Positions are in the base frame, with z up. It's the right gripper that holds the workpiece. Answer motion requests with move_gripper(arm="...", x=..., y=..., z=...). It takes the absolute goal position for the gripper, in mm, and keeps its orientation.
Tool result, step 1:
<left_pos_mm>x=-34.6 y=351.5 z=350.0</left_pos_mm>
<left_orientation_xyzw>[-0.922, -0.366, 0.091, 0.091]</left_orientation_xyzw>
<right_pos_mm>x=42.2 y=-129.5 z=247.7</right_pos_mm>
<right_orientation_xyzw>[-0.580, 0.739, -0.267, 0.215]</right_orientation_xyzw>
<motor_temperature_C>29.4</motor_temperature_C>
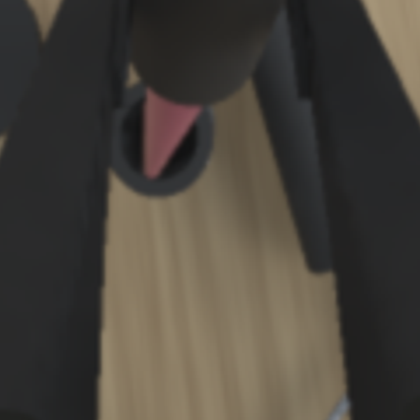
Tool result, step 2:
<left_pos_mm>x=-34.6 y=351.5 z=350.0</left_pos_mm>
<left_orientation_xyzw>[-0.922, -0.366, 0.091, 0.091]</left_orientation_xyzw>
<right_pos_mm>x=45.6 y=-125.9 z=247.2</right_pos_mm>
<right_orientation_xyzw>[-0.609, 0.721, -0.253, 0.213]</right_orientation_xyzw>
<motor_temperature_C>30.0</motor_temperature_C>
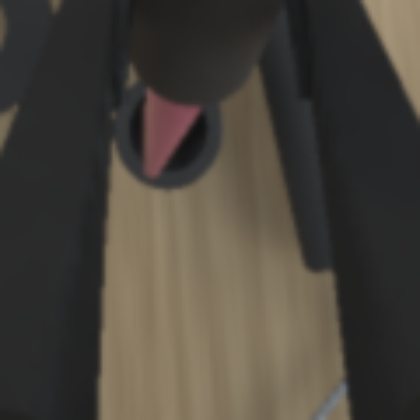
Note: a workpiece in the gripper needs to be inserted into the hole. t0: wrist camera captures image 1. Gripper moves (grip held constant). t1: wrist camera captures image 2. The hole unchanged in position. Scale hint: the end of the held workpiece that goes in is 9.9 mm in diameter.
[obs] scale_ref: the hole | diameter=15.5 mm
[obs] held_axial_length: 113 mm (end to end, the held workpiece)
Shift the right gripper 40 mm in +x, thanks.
move_gripper(arm="right", x=85.6, y=-125.9, z=247.2)
